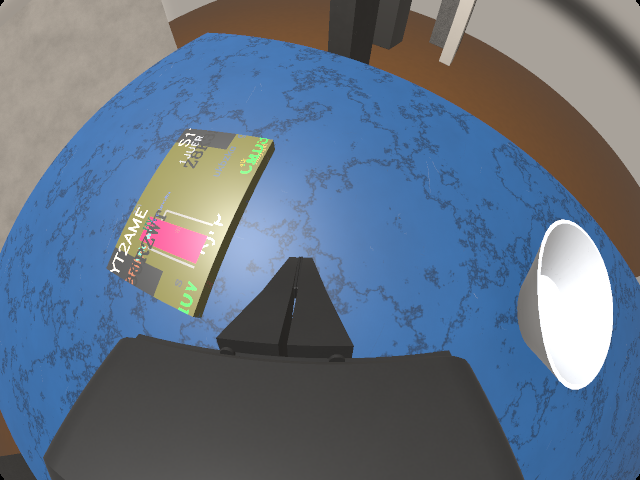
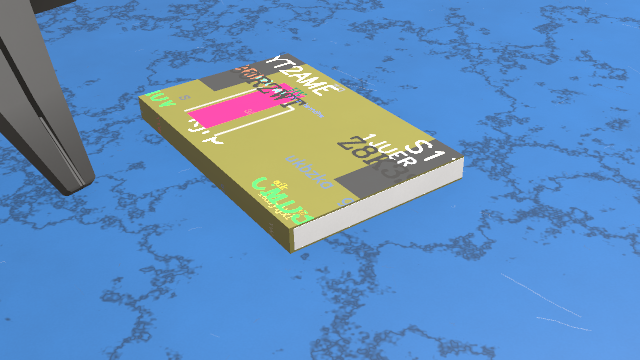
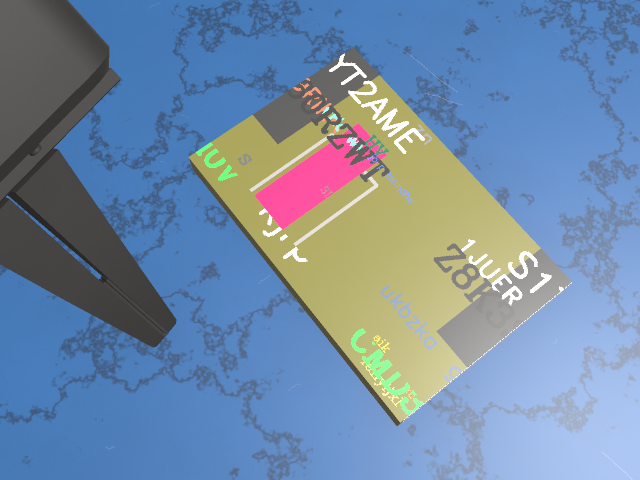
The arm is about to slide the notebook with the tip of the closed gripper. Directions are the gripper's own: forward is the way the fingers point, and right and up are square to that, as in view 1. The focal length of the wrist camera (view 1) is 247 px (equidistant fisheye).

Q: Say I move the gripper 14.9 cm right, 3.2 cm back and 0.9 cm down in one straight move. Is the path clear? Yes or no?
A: No

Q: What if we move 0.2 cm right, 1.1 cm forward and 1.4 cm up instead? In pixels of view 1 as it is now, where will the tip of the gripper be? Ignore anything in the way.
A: [305, 235]

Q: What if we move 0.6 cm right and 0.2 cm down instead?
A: [310, 264]
